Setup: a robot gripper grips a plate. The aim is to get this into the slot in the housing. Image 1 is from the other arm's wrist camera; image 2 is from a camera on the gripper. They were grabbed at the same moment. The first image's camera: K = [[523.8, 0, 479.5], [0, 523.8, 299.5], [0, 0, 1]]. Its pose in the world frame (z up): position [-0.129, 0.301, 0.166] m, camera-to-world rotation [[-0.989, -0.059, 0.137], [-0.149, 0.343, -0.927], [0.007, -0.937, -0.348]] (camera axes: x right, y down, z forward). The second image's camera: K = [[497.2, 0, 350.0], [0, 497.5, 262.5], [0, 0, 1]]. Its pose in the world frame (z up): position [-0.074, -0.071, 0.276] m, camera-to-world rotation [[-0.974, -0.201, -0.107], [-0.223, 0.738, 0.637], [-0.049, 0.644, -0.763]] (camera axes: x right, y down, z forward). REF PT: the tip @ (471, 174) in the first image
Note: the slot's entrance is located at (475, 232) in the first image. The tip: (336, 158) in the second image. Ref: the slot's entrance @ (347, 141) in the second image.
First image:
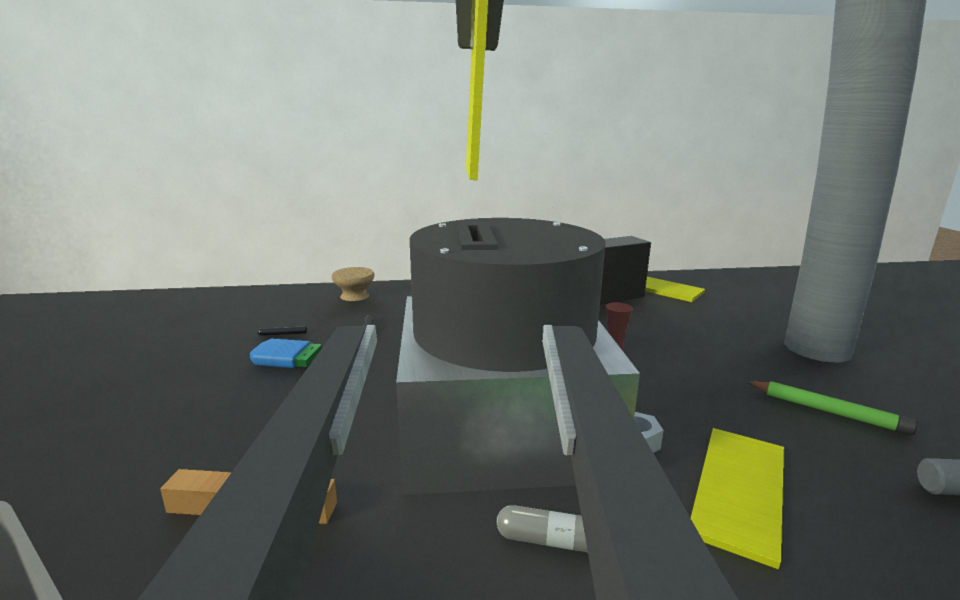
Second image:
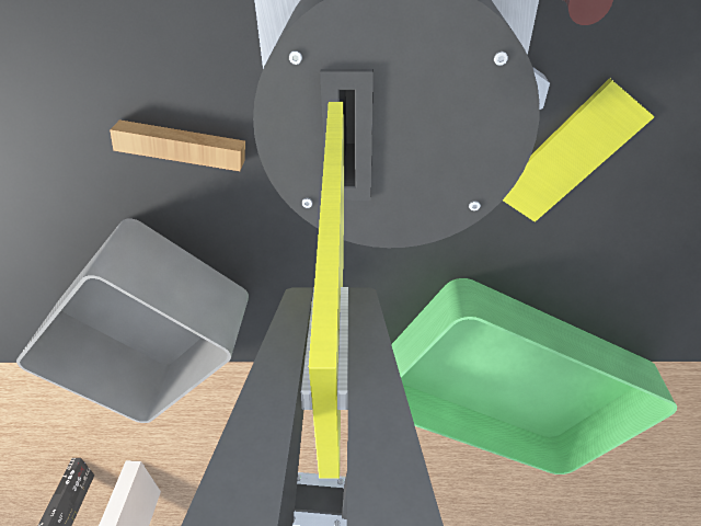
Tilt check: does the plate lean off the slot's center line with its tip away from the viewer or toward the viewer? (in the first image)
away
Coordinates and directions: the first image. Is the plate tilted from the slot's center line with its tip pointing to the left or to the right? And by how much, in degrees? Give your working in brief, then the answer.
Tip at (471, 174)
50 mm back along its center line: (476, 76)
If it were straight, that would be at (471, 76)
The difference has a component of 4.9 px to the right
At about 1.92 px/mm, that's 4.9 / 1.92 = 2.6 mm
Its back end leans asin(2.6 / 50) = 3° that way, so its tip points to the left
Answer: 3 degrees left
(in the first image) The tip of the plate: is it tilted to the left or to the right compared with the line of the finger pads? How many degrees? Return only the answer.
0 degrees
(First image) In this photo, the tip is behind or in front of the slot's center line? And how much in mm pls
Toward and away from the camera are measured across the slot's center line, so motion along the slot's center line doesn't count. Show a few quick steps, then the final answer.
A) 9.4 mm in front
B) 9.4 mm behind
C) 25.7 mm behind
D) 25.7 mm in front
The first image: tip at (471, 174), slot at (475, 232)
The second image: tip at (336, 158), slot at (347, 141)
Let g be the gap along the axis, d the offset away from the first image's camera, and s the offset to the right in the first image
s ≈ -2.4 mm
In the first image it looks 32.2 mm out along the axis: 0.97 g + 0.23 d = 32.2
In the second image it looks 5.7 mm out along the axis: 0.45 g - 0.89 d - 0.04 s = 5.7
Solving: g = 31.0 mm, d = 9.4 mm
Answer: B
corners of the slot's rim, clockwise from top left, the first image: (468, 225), (477, 224), (484, 241), (473, 241)
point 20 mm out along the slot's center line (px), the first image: (475, 196)
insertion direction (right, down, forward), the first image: [-0.01, 0.94, 0.35]
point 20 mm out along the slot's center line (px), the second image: (344, 167)
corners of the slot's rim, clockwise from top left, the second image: (338, 90), (354, 90), (355, 186), (341, 186)
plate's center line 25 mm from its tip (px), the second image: (335, 203)
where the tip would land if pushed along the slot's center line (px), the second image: (342, 118)
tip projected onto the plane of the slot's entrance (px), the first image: (471, 229)
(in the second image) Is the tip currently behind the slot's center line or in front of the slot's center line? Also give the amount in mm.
9.0 mm in front
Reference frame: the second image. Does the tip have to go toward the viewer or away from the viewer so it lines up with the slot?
away
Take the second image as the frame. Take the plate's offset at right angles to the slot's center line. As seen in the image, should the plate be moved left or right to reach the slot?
Right
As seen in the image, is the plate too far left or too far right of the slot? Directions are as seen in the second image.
Too far left
